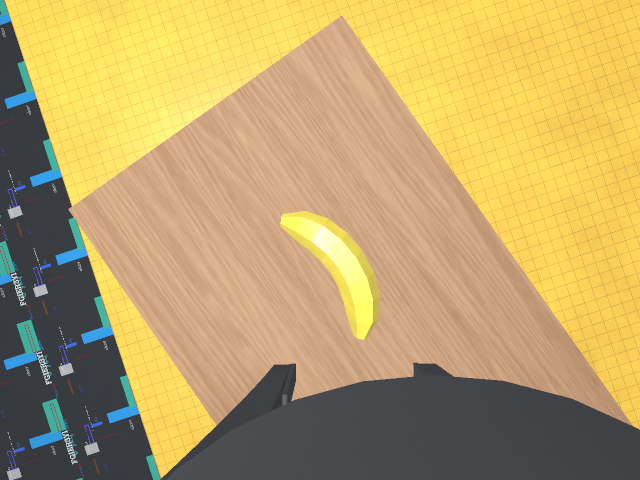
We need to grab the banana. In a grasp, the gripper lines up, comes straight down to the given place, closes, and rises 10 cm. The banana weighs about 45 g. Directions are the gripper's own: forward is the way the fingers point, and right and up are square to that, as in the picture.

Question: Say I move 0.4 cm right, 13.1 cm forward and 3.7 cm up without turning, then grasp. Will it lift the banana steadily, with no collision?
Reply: Yes.

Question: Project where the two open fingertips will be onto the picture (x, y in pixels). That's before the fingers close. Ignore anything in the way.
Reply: (314, 262) and (377, 262)

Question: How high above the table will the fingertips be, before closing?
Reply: 1.0 cm
